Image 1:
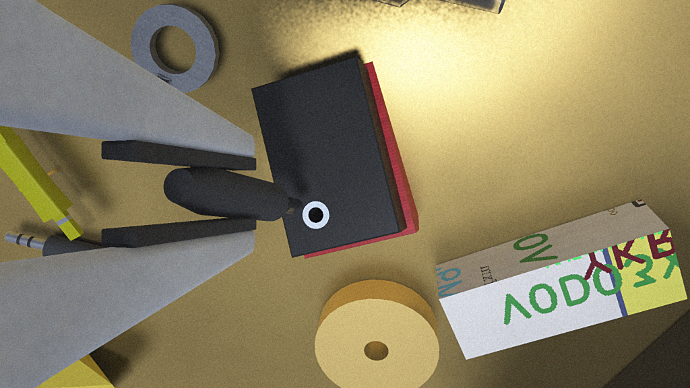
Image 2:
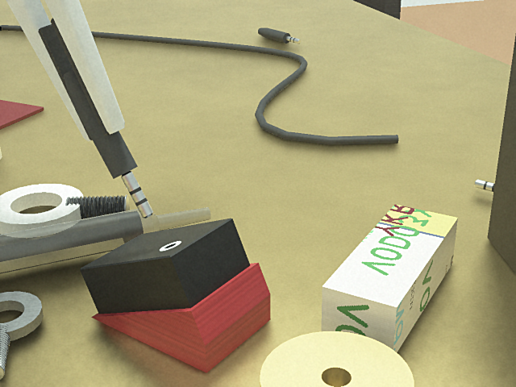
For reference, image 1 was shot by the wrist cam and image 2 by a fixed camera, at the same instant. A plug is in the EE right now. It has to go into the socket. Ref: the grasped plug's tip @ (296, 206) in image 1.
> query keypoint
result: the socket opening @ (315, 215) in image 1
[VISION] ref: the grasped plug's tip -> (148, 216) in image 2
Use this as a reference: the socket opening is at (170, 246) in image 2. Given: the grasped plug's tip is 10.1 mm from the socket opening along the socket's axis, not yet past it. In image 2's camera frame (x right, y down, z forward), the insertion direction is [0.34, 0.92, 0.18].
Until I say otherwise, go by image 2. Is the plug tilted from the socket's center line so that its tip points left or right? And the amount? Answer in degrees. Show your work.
Tip at (148, 216)
30 mm back along its center line: (98, 121)
If it were straight, that would be at (108, 117)
The difference has a component of 11.7 px left
At about 3.64 px/mm, that's 11.7 / 3.64 = 3.2 mm
Its rear end leans asin(3.2 / 30) = 6° that way, so its tip points right
=> 6° right
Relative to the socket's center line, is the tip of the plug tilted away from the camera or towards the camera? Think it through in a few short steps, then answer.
If it were straight, the plug would be seen about 81° from end-on
It's seen about 85° from end-on
Its rear end leans 85 - 81 = 4° away from the camera, so its tip points towards the camera
=> towards
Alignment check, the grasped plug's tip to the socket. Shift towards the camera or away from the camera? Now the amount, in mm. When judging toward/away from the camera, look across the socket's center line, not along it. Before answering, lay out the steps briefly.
Image 2: tip at (148, 216), socket at (170, 246)
Image 1: tip at (296, 206), socket at (315, 215)
Let g be the gap along the axis, d the offset away from image 2's camera, and s the offset to the right in image 2
s ≈ -2.4 mm
In image 2 it looks 10.2 mm out along the axis: 0.98 g + 0.2 d = 10.2
In image 1 it looks -2.6 mm across the axis (down is positive): -0.82 d + 0.58 s = -2.6
Solving: g = 10.1 mm, d = 1.5 mm
=> 1.5 mm towards
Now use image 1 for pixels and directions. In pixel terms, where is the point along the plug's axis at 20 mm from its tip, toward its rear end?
(257, 199)
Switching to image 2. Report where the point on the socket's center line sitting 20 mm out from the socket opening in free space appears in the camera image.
(144, 181)
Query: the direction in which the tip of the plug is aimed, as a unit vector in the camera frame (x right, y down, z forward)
[0.45, 0.88, 0.14]
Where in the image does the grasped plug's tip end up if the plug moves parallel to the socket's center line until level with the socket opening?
(161, 248)
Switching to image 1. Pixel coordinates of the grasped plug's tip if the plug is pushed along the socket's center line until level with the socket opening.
(309, 205)
